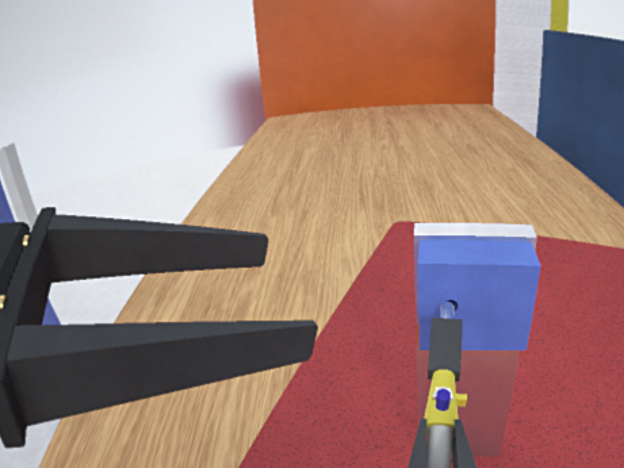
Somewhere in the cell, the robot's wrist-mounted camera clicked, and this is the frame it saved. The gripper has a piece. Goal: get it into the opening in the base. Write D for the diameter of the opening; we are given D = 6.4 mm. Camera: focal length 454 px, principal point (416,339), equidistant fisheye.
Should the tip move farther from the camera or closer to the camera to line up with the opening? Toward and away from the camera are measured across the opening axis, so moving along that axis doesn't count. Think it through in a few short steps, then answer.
Tip at (447,305), opening at (450,306)
Gap along the axis ≈ 0.6 mm
Pushed straight in, it lands at (447,304)
Its miss has a component of 2.1 px closer to the camera
Scale that way ≈ 1.95 px/mm
Offset = 2.1 / 1.95 = 1.1 mm
So: Farther
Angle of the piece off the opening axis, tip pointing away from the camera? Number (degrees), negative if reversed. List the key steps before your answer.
Tip at (447,305)
50 mm back along its center line: (441,410)
If it were straight, that would be at (450,392)
The difference has a component of 20.8 px farther from the camera
At about 1.97 px/mm, that's 20.8 / 1.97 = 10.6 mm
Its rear end leans asin(10.6 / 50) = 12° that way, so its tip points closer to the camera
So: -12
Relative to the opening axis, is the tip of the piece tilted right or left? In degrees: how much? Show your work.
Tip at (447,305)
50 mm back along its center line: (441,410)
If it were straight, that would be at (450,392)
The difference has a component of 10.3 px left
At about 2.93 px/mm, that's 10.3 / 2.93 = 3.5 mm
Its rear end leans asin(3.5 / 50) = 4° that way, so its tip points right
So: Right, 4 deg
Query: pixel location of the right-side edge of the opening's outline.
(458,305)
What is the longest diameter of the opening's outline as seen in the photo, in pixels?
15 px
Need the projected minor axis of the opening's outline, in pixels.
12 px
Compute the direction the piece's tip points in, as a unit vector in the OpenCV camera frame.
[0.08, -0.79, 0.61]
